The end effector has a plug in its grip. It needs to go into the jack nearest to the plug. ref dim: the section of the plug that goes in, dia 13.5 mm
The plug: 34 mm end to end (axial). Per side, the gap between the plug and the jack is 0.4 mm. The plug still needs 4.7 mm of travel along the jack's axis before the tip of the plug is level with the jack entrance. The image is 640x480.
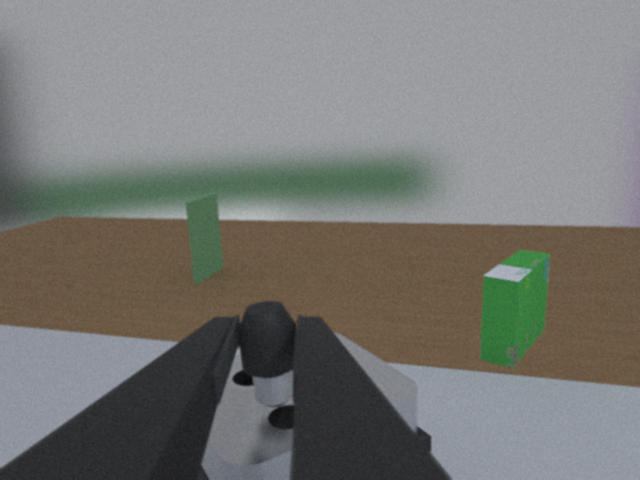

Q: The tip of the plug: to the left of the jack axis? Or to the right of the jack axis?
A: left

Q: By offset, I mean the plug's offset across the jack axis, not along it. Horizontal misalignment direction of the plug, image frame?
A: left

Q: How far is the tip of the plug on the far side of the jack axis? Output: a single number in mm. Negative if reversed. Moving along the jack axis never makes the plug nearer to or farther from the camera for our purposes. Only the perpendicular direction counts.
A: 3.8

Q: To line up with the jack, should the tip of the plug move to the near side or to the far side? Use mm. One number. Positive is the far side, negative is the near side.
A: -3.8

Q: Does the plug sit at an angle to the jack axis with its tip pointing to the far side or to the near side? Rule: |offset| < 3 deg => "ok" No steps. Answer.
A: ok

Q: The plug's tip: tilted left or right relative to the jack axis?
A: right

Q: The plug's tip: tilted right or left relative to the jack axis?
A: right

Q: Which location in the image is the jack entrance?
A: (288, 416)

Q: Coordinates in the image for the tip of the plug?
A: (275, 399)

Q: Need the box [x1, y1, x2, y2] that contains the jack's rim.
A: [267, 404, 308, 429]

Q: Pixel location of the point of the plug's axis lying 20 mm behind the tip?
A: (269, 347)

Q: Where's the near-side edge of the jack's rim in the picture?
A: (289, 429)

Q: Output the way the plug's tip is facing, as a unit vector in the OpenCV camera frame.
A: [0.09, 0.97, 0.22]

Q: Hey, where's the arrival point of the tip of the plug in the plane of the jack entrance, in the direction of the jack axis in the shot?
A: (276, 411)
